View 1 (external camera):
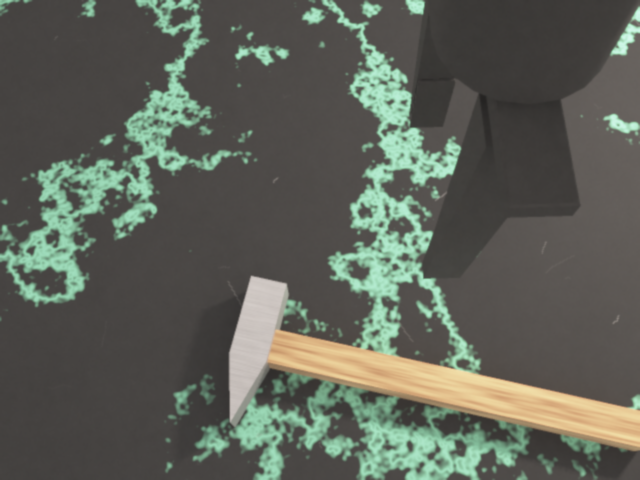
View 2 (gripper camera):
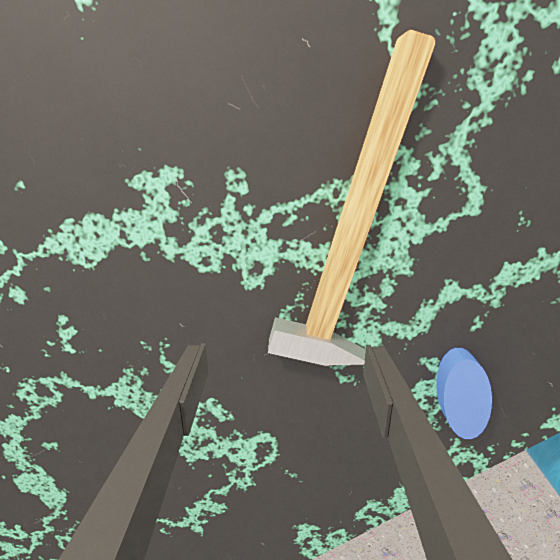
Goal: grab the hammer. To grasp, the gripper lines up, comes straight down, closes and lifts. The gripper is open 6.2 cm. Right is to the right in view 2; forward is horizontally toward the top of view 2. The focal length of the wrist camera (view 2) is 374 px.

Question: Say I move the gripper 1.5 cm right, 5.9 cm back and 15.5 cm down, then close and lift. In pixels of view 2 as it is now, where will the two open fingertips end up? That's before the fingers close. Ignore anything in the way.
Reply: [266, 311] and [340, 311]

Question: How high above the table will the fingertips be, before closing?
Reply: 0.6 cm

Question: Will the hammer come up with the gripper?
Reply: Yes
